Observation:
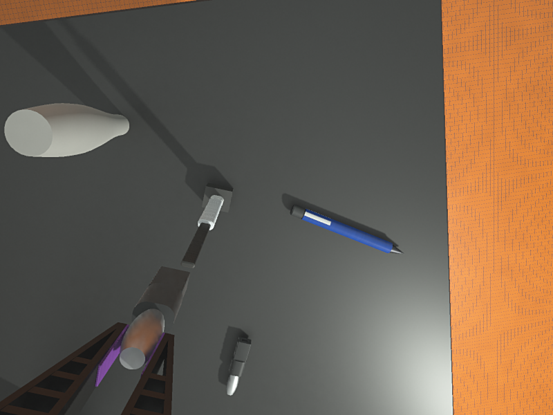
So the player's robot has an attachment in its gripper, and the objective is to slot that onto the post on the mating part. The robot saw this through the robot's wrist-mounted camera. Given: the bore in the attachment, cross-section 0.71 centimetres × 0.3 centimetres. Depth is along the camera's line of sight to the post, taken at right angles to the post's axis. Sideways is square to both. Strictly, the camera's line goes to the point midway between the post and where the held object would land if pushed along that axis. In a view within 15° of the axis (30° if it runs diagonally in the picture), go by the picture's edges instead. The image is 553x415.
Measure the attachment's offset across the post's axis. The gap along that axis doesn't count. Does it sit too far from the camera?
No.
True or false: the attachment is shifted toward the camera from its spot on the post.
True
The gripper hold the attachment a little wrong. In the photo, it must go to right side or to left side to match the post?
Right side
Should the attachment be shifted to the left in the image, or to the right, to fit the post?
It should be shifted to the right.
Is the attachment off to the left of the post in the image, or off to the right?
It's off to the left.
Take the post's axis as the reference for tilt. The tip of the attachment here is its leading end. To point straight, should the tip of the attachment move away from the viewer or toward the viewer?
toward
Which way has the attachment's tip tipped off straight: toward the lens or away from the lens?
Away from the lens, by 3°.
